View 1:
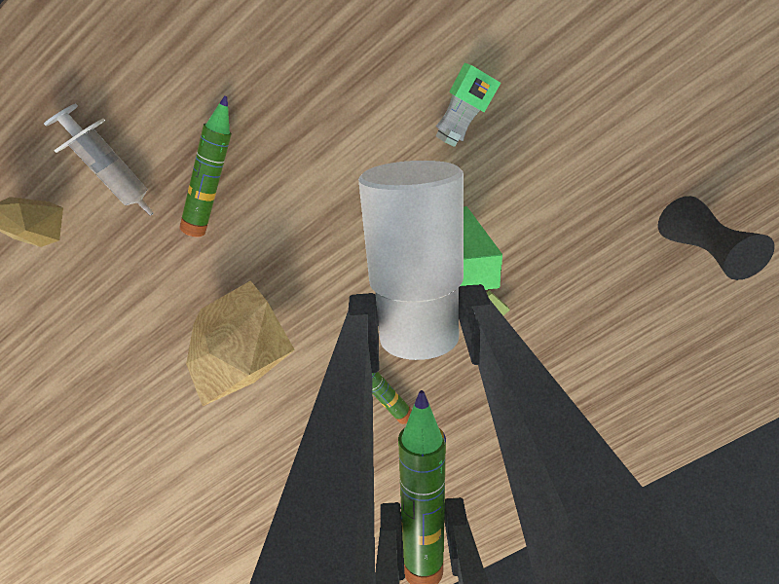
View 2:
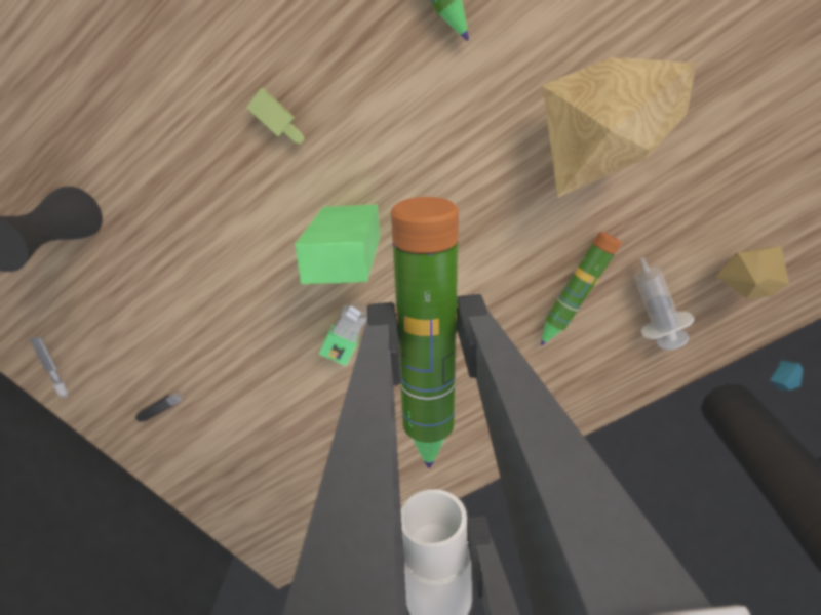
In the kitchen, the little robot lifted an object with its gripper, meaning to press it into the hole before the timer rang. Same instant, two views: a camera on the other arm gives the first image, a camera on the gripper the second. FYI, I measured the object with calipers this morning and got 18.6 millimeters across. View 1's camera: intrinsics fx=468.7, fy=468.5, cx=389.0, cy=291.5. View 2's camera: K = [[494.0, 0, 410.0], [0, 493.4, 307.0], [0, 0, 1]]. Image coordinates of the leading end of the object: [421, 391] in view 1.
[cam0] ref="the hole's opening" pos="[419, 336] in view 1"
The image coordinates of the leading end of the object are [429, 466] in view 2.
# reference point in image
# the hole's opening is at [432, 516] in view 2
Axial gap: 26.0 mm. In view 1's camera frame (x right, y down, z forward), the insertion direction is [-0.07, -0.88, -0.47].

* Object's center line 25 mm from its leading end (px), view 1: [422, 443]
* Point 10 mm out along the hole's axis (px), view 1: [420, 360]
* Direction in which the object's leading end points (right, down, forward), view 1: [-0.04, -0.90, -0.43]
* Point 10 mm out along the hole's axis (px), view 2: [431, 499]
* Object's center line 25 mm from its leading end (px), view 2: [428, 418]
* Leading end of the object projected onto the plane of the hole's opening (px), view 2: [432, 512]
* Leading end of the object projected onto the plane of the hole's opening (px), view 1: [418, 332]

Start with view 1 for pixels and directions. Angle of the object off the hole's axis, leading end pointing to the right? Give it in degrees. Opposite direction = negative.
+2.1

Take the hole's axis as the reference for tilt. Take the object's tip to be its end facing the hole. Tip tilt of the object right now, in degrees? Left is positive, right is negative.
-2.1°

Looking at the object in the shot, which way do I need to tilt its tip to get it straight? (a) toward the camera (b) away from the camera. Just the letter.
a

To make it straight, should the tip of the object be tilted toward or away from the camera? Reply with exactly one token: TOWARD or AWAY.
TOWARD

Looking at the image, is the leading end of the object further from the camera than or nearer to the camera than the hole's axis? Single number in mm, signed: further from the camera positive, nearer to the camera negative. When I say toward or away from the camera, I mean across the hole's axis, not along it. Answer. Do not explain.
+2.2

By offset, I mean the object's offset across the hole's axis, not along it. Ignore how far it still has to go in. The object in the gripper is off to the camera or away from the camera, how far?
Away from the camera, 2.2 mm.

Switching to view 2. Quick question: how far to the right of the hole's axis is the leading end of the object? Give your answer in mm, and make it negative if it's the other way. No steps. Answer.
0.0
